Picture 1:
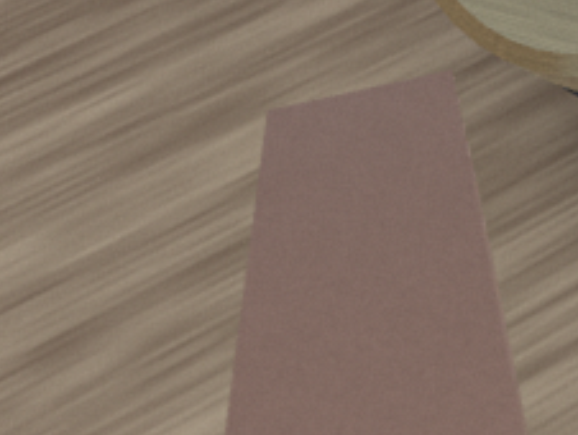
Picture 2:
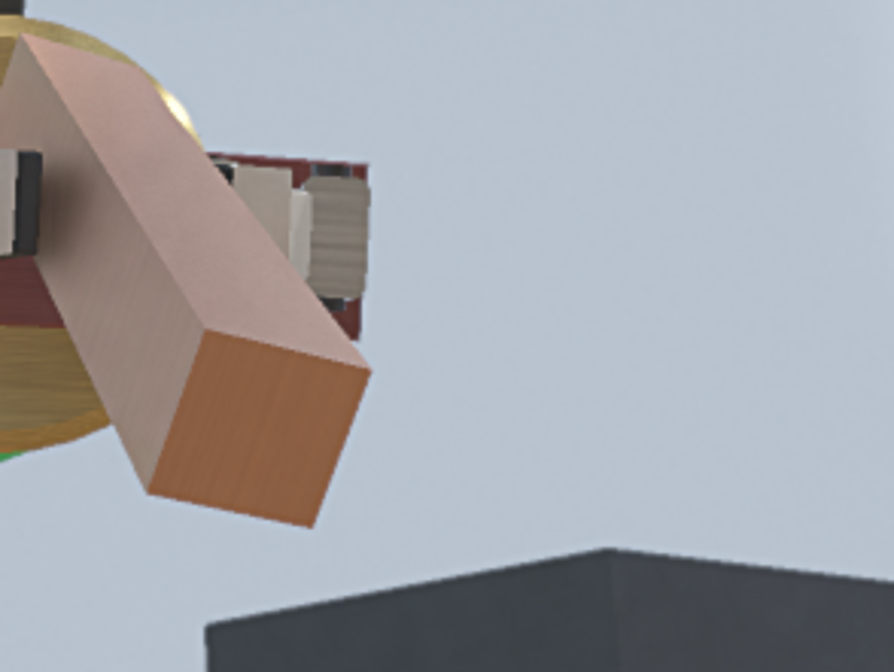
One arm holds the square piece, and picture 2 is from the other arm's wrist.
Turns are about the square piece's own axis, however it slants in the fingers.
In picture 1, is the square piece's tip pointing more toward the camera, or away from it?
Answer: Away

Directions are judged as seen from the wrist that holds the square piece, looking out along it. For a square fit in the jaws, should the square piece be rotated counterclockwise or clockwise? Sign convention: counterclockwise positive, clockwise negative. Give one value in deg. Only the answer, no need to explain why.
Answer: -12.3

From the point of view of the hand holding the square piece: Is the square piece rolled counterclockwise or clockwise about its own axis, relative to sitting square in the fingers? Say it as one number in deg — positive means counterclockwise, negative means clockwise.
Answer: 12.3
